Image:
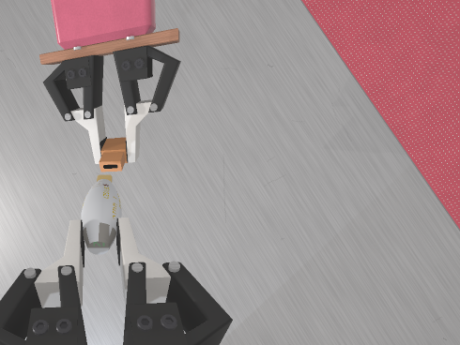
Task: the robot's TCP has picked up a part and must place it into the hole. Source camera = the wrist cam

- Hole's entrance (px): (110, 166)
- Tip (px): (104, 176)
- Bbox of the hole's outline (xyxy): [103, 164, 117, 168]
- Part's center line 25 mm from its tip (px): (102, 196)
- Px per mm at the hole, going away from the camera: 1.2
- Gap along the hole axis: 11.7 mm
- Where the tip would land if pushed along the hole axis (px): (108, 166)
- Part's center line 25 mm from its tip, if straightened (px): (95, 198)
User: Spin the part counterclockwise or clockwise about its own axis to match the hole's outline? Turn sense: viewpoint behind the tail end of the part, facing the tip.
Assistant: Counterclockwise
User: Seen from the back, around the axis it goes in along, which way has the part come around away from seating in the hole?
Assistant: Clockwise
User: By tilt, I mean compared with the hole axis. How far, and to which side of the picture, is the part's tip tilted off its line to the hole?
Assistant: 8° to the left
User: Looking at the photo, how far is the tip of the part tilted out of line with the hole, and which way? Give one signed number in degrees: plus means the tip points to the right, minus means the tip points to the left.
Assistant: -8°
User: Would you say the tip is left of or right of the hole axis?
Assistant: Left
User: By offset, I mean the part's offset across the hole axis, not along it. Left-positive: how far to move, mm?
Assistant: -1.2 mm
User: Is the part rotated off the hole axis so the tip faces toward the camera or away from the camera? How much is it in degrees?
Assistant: 8° away
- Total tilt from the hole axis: 12°
